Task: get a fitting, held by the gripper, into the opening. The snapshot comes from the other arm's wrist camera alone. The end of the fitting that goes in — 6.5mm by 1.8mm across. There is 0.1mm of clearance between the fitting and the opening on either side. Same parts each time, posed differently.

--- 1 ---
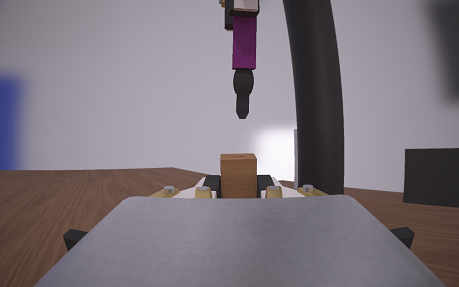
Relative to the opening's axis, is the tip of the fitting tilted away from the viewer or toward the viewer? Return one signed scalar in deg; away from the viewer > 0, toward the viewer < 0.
2
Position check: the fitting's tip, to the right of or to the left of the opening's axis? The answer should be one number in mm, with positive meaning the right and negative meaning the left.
2.4
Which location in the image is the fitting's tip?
(242, 118)
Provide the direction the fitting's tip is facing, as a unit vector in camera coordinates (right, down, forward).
[-0.02, 0.98, 0.22]

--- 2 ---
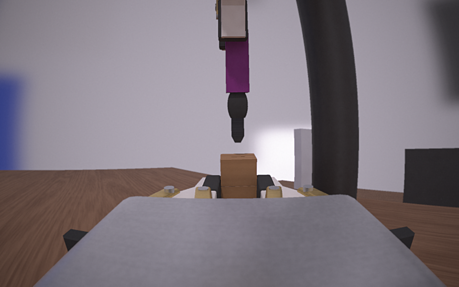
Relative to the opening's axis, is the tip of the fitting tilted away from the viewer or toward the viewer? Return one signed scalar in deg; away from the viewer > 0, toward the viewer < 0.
0
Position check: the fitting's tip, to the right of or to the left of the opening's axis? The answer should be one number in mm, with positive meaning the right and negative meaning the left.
0.0
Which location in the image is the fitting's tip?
(237, 142)
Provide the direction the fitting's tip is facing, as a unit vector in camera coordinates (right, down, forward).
[0.01, 0.98, 0.18]

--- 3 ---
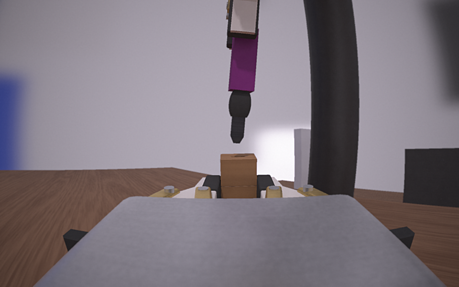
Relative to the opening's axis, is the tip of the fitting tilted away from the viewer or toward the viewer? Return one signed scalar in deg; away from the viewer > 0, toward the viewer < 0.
-4
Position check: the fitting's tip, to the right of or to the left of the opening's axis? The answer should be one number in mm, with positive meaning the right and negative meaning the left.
-0.7
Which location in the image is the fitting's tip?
(236, 143)
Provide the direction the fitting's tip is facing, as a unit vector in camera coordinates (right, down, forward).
[-0.08, 0.99, 0.11]

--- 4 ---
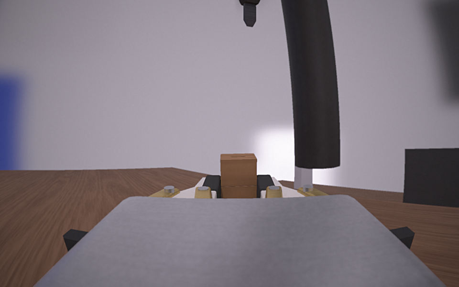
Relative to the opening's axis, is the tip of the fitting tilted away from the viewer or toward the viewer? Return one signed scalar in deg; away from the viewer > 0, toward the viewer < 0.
0
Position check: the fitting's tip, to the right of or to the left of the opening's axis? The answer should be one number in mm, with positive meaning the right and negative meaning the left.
7.0
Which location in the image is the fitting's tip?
(249, 26)
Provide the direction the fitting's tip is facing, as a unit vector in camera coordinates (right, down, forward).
[-0.01, 0.98, 0.19]

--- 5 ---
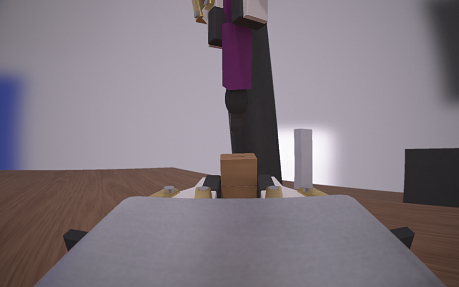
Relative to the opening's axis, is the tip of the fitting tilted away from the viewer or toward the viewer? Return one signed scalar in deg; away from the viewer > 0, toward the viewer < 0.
14
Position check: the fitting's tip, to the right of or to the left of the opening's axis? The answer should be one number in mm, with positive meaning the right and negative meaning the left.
-0.8
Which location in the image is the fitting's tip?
(236, 135)
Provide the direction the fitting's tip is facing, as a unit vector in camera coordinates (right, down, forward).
[0.00, 0.91, 0.41]

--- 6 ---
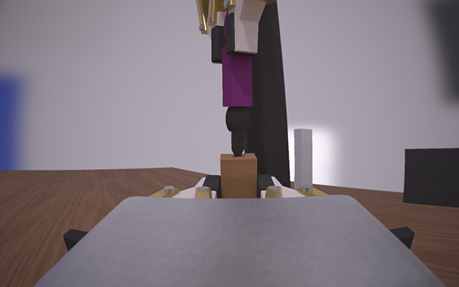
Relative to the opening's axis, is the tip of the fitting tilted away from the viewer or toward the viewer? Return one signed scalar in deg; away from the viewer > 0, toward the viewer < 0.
-3
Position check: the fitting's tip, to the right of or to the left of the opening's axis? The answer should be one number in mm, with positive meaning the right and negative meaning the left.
0.0
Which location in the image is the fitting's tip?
(237, 155)
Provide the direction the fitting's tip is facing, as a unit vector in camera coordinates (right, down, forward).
[0.02, 0.99, 0.13]

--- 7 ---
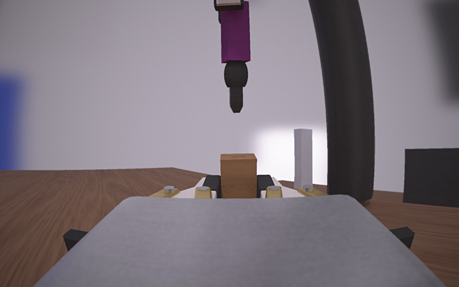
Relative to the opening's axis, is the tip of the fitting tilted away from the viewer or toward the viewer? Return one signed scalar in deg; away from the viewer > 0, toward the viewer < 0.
1
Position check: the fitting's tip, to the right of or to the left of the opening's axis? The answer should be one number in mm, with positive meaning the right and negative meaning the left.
-0.5
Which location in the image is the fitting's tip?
(236, 112)
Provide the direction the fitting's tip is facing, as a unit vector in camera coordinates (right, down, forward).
[0.02, 0.98, 0.19]
